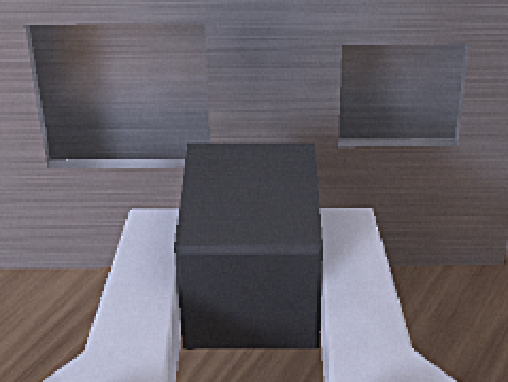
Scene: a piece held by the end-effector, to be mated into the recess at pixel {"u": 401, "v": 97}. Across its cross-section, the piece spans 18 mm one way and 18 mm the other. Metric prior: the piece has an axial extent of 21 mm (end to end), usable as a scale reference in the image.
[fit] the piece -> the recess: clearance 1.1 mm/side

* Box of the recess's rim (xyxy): [338, 43, 469, 147]
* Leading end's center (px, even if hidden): (251, 189)
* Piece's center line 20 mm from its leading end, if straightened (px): (249, 295)
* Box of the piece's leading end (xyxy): [192, 143, 309, 232]
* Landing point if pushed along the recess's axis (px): (253, 117)
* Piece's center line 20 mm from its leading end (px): (249, 295)
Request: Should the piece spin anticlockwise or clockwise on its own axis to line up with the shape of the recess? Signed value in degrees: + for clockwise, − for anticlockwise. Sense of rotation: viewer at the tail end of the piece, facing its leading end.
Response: 0
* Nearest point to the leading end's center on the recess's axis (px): (419, 167)
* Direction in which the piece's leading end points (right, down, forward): [0.00, -0.46, 0.89]
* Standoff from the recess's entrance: 18 mm
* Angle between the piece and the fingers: 0 deg
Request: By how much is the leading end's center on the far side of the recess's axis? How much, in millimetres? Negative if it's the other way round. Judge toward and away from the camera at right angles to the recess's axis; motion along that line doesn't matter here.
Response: 1
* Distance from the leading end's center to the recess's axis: 25 mm
